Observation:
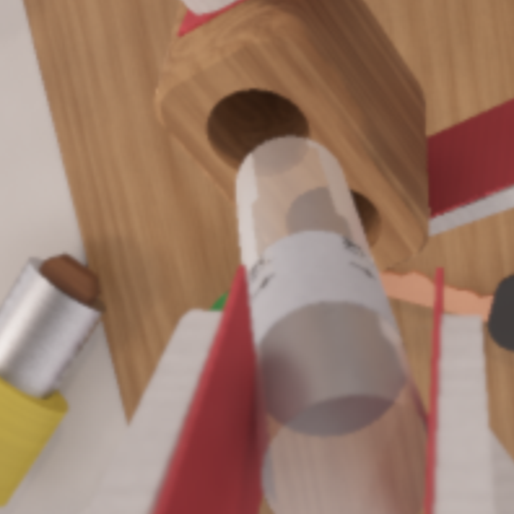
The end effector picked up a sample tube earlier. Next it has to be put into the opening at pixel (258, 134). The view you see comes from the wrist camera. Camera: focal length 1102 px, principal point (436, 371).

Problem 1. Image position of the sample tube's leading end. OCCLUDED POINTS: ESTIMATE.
(290, 187)
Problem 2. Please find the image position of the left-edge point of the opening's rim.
(206, 125)
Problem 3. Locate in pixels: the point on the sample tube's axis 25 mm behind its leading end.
(309, 273)
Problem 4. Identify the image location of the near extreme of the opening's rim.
(263, 89)
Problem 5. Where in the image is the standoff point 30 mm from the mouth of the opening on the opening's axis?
(235, 290)
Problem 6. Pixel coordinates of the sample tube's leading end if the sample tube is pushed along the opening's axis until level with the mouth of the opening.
(298, 112)
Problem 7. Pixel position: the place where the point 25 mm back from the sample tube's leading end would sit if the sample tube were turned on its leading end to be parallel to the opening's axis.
(274, 337)
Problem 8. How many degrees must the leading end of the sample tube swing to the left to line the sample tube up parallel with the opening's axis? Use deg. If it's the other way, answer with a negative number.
-6
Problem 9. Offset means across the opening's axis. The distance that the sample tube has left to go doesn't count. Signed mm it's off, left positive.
-5 mm
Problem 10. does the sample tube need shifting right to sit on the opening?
no
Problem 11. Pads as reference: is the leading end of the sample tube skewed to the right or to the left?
left
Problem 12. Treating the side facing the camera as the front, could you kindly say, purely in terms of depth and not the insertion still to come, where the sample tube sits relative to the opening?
In front of it
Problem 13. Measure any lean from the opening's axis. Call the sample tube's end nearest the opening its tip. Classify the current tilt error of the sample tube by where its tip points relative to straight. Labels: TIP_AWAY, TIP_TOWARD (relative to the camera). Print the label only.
TIP_AWAY
